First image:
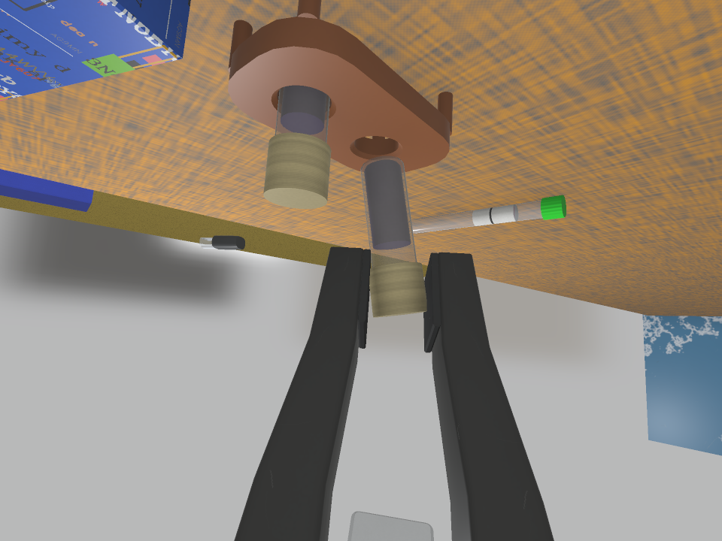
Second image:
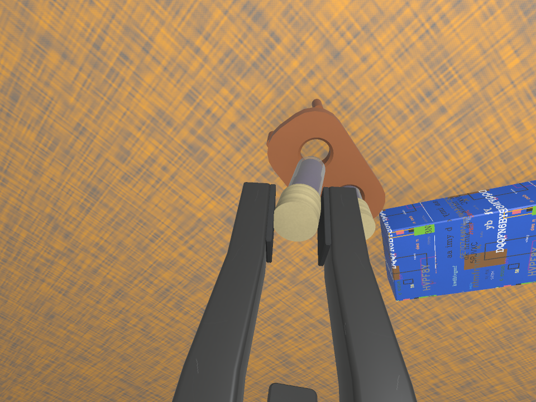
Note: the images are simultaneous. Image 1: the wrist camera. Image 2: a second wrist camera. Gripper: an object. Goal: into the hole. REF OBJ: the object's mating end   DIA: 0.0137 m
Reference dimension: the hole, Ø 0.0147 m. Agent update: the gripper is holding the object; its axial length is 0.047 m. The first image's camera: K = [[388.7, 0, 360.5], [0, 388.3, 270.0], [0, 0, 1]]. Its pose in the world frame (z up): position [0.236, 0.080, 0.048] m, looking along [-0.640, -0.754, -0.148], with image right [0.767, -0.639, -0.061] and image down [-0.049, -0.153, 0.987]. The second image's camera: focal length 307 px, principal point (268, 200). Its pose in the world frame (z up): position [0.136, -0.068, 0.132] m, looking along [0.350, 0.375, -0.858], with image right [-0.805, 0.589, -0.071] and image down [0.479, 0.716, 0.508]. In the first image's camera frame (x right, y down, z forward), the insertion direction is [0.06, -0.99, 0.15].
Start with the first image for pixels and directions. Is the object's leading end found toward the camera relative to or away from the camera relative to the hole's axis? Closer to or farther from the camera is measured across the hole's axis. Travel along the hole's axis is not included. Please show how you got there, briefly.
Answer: The first image: leading end at (381, 164), hole at (376, 149)
The second image: leading end at (311, 168), hole at (315, 154)
Let g be the gap along the axis, d the offset away from the first image's camera, and s the offset to the right in the first image
s ≈ 2.1 mm
In the first image it looks 4.6 mm out along the axis: 0.9 g + 0.44 d = 4.6
In the second image it looks 6.2 mm out along the axis: 0.38 g - 0.89 d - 0.25 s = 6.2
Solving: g = 7.3 mm, d = -4.4 mm
Answer: toward
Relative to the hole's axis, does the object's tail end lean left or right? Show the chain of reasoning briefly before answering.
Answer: Leading end at (381, 164)
30 mm back along its center line: (393, 257)
If it were straight, that would be at (376, 257)
The difference has a component of 16.8 px right
At about 3.29 px/mm, that's 16.8 / 3.29 = 5.1 mm
Its tail end leans asin(5.1 / 30) = 10° that way, so its leading end points left
Answer: right
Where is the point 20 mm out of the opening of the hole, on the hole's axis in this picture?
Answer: (372, 207)
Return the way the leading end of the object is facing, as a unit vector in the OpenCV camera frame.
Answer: [-0.11, -0.98, 0.15]
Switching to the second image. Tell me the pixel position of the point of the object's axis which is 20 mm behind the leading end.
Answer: (305, 187)
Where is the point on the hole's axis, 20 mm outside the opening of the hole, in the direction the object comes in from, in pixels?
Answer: (318, 171)
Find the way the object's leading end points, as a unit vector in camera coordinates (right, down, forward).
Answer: [0.24, -0.49, 0.84]
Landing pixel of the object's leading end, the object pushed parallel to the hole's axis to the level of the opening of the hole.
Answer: (310, 162)
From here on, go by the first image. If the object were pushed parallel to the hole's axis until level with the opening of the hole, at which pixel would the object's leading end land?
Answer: (382, 142)
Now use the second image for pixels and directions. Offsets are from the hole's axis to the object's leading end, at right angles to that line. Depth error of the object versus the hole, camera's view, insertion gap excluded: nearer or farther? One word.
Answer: farther
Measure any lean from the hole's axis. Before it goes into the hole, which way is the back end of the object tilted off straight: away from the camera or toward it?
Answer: The back end is tilted 2° toward the camera.
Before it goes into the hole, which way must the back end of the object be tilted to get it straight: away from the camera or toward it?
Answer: The back end must be tilted 2° away from the camera.
